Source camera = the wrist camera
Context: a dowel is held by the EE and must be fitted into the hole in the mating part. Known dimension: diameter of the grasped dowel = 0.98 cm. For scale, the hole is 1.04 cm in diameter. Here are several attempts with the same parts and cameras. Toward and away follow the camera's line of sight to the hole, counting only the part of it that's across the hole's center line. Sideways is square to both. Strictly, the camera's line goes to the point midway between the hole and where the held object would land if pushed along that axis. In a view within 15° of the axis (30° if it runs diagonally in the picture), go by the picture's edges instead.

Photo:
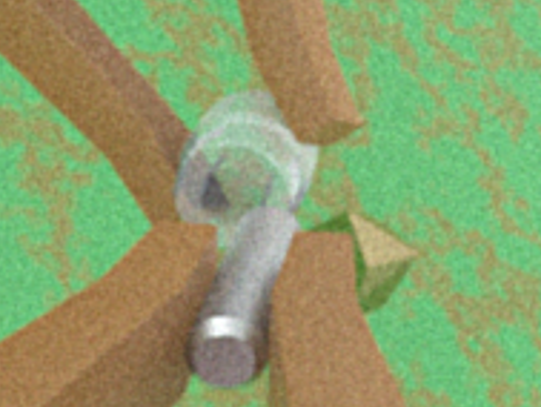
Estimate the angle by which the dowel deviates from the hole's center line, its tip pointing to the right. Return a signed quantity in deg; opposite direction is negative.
0
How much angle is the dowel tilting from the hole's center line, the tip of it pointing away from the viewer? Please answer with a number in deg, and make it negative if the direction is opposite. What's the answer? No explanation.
0

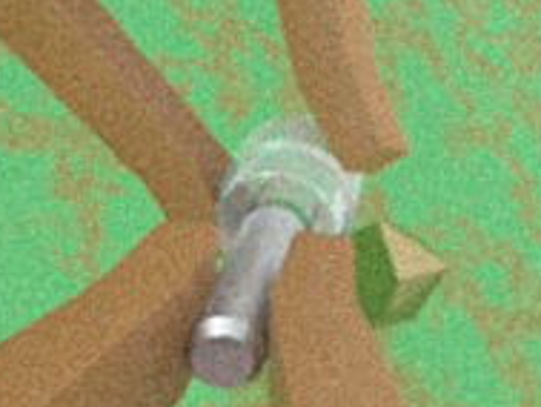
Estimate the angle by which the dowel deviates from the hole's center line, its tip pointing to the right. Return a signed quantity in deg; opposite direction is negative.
0
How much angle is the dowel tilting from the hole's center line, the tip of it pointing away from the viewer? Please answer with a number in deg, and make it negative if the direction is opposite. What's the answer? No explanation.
0

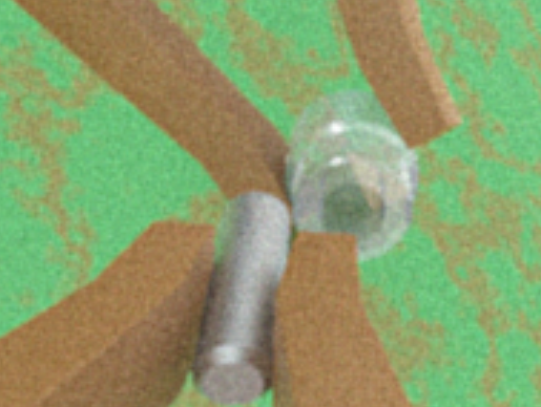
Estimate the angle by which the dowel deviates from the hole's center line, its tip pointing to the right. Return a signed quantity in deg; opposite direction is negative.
-1
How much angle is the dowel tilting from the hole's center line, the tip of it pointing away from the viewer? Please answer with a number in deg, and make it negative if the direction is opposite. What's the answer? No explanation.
-5

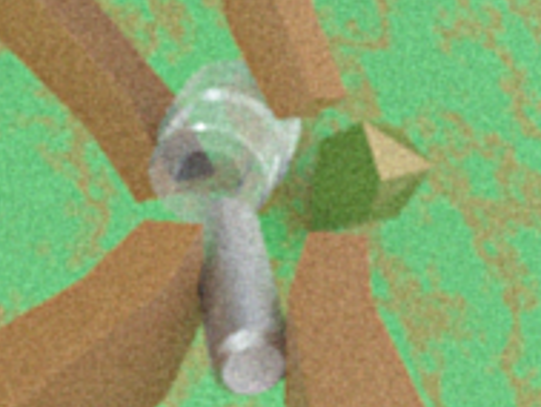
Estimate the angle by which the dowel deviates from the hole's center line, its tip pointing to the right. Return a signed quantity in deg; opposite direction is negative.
-17

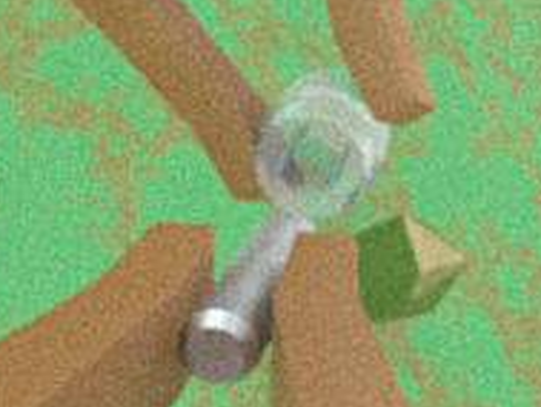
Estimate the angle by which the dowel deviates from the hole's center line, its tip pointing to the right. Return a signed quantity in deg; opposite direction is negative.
+3
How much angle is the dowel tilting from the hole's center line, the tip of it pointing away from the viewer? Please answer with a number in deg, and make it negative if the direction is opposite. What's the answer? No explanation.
0

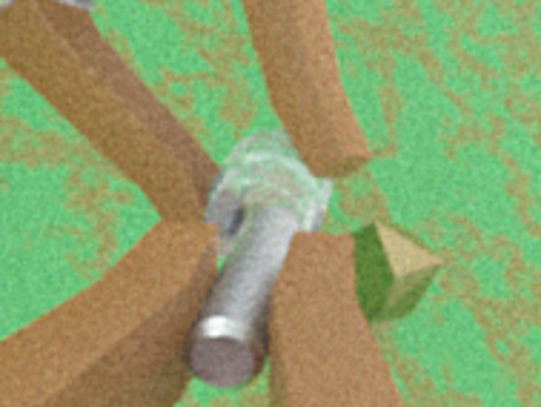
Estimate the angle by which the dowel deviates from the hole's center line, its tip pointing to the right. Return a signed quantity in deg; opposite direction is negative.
0
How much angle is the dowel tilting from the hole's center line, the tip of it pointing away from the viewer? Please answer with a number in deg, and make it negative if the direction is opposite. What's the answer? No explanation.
0

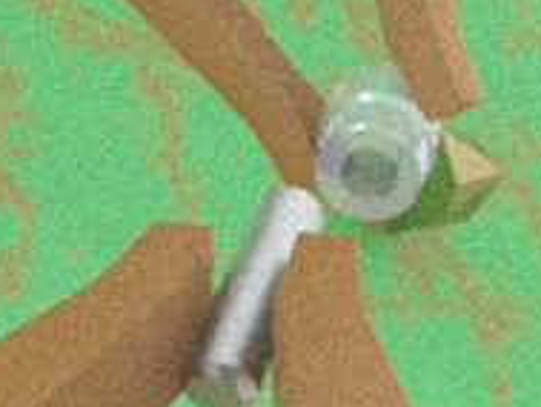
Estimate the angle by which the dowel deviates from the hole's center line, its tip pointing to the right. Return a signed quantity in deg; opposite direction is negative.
+1
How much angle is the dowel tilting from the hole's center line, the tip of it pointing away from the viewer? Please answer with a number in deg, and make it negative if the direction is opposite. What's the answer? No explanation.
-12

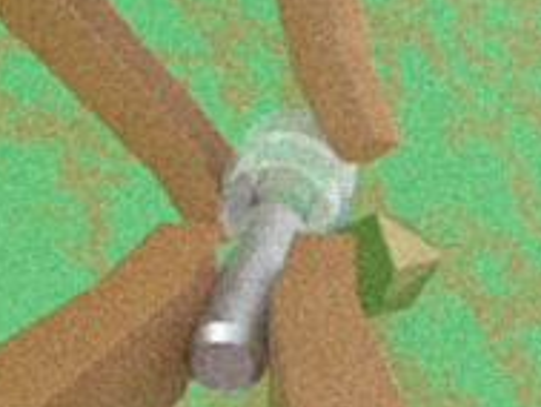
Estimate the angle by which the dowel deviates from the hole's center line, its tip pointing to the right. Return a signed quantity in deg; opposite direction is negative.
-1
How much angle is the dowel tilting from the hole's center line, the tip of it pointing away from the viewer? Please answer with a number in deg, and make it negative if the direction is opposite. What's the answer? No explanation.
-2
